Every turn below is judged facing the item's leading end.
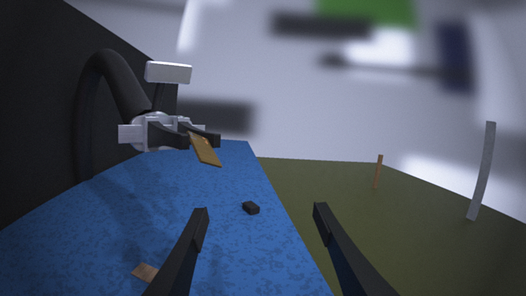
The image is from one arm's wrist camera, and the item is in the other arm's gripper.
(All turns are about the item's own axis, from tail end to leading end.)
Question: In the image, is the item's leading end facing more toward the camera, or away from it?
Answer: toward
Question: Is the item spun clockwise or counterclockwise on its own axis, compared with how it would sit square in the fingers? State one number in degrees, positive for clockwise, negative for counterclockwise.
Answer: +24
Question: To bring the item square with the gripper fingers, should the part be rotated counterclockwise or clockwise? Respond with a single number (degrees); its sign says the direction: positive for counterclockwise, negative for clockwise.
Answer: +24
